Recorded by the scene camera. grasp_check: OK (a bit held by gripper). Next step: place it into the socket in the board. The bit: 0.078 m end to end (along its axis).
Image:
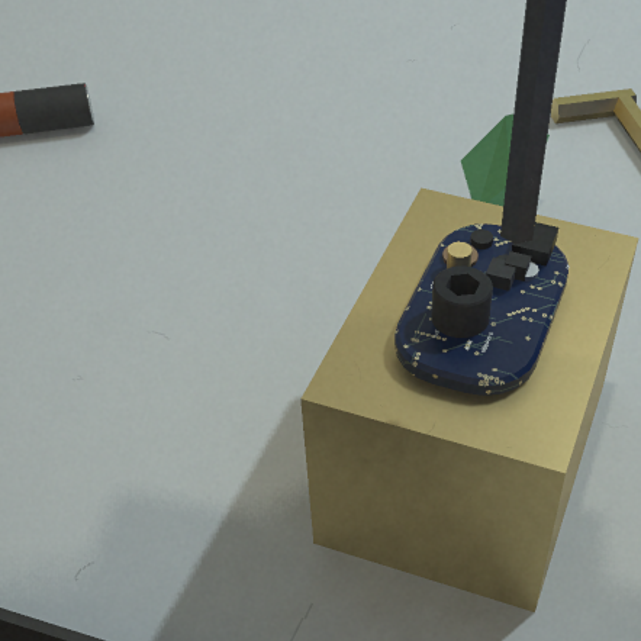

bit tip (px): (517,234)
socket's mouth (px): (462,284)
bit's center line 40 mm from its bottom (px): (543,29)
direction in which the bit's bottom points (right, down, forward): [-0.03, 0.67, 0.74]
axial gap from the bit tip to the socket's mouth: 20.3 mm
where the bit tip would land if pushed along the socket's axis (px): (506,314)
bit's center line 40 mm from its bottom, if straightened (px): (542,29)
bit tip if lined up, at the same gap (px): (469,204)
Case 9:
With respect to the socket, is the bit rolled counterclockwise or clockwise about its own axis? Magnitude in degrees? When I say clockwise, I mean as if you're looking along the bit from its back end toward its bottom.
counterclockwise, 9°
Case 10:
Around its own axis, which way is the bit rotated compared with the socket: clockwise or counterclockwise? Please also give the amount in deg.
counterclockwise, 9°
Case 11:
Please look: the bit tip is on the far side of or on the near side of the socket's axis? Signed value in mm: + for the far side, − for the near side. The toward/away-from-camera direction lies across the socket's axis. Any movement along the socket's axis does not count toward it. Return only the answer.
-7.6
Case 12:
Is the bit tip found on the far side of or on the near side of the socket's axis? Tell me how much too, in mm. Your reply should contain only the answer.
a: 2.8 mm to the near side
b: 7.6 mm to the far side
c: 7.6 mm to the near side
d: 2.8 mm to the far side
c
